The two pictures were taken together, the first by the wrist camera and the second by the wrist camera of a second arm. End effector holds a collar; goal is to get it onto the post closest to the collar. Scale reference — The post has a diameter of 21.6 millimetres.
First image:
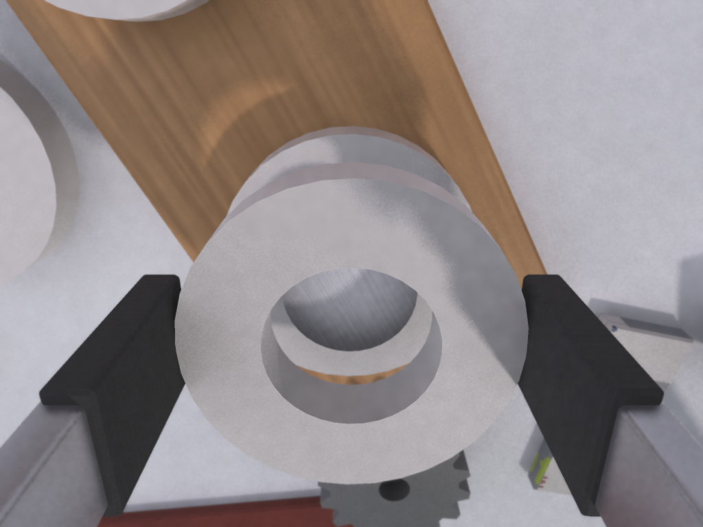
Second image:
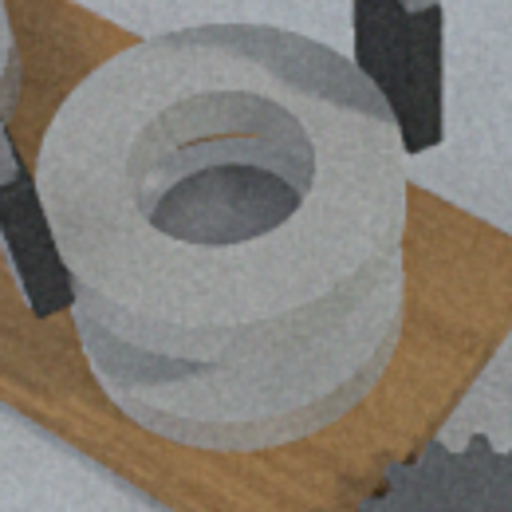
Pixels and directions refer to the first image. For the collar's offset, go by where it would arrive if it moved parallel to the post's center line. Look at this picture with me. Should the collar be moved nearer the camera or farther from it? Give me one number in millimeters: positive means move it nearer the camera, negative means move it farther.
+0.9 mm
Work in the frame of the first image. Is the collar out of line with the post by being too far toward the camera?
No
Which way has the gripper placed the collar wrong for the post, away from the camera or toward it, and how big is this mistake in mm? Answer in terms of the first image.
Away from the camera, 0.9 mm.
